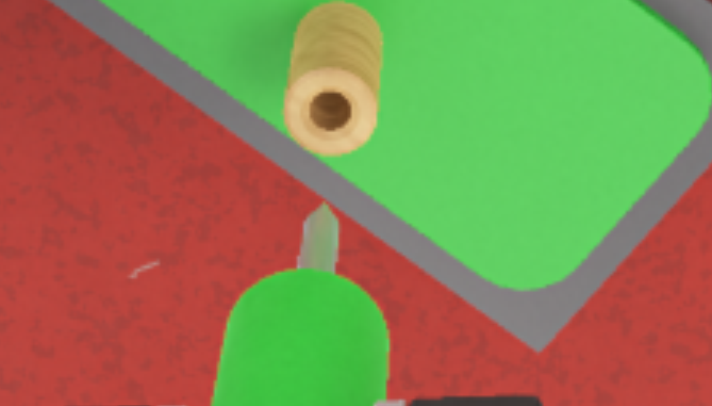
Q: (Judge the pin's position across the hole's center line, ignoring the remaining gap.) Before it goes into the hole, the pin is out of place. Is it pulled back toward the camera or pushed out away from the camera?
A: Pushed out
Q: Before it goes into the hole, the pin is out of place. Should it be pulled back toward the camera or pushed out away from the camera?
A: Pulled back
